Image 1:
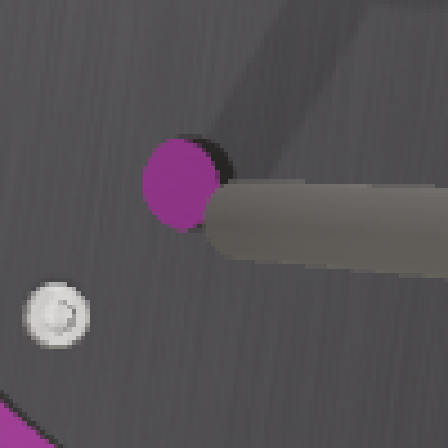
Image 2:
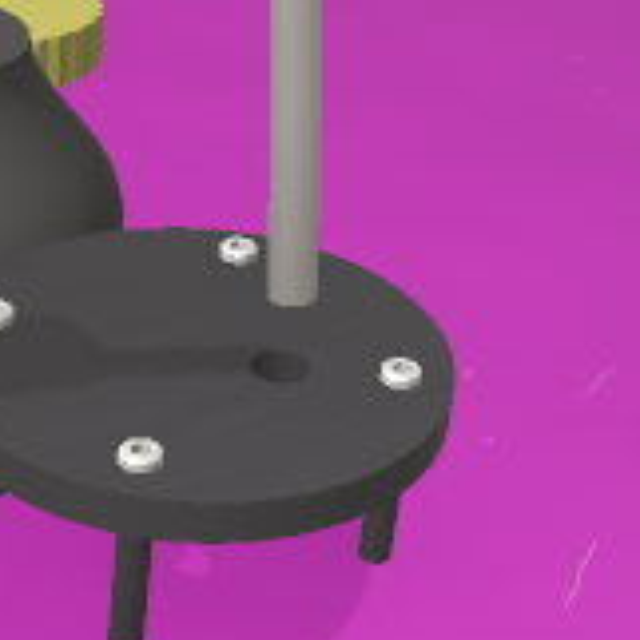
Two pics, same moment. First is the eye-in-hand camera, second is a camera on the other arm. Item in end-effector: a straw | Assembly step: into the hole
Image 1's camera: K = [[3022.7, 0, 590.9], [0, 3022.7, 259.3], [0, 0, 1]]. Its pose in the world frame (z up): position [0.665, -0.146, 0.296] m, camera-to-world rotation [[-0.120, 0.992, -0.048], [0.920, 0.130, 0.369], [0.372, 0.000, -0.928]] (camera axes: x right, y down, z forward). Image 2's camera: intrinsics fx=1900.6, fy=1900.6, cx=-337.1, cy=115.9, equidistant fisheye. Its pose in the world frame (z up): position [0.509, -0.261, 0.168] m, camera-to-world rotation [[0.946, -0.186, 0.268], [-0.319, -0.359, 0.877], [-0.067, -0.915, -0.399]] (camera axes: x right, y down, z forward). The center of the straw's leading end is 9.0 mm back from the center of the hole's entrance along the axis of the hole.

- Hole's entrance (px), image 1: (190, 183)
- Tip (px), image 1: (240, 219)
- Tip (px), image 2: (292, 297)
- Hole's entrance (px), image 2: (279, 367)
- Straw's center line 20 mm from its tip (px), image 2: (295, 158)
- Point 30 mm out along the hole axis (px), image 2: (297, 170)
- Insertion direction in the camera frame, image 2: [0.07, 0.91, 0.40]
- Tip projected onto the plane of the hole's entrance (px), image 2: (286, 353)
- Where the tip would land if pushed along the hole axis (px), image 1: (214, 221)
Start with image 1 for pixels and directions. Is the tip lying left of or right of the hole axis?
Right
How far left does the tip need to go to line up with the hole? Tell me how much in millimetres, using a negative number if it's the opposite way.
2.2
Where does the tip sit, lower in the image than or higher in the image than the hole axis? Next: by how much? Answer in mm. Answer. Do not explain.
3.3 mm lower
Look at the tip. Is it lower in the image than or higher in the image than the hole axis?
Lower
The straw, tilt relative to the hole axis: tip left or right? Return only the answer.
Left
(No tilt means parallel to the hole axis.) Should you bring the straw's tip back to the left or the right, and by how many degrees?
The right, 7°
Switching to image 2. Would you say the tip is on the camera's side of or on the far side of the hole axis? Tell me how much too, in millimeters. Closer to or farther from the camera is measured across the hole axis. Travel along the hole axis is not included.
3.9 mm to the far side
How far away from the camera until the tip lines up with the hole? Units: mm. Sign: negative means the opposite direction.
-3.9
